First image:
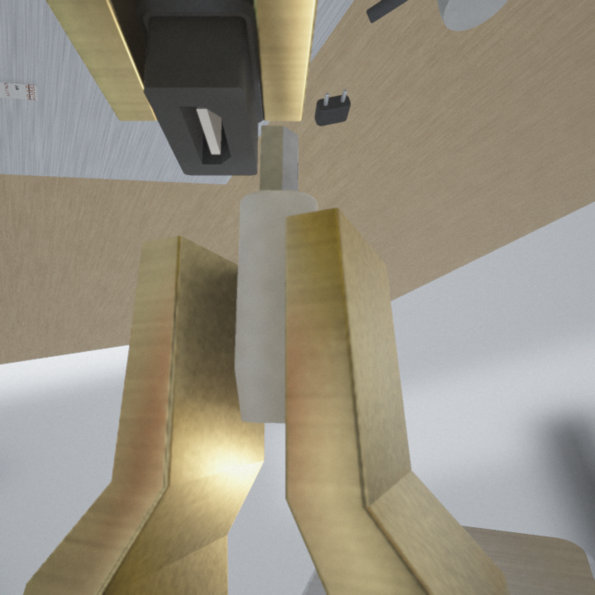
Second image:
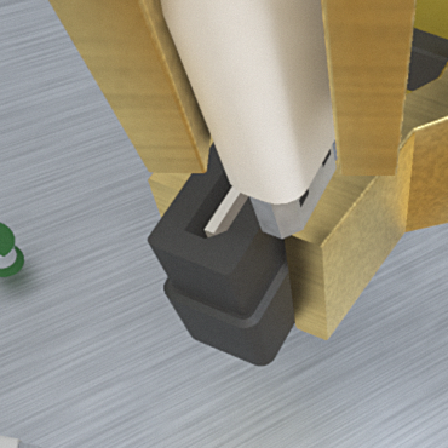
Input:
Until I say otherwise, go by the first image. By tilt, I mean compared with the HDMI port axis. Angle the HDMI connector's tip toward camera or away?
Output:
away
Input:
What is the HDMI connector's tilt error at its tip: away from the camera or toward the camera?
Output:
The tip is off by 2° toward the camera.
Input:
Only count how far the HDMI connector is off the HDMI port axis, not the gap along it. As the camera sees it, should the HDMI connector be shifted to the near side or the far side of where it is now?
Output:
the far side
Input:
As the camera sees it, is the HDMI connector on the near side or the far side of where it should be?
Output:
the near side
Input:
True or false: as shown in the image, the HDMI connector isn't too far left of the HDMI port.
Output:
True
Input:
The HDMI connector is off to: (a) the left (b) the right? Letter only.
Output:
b
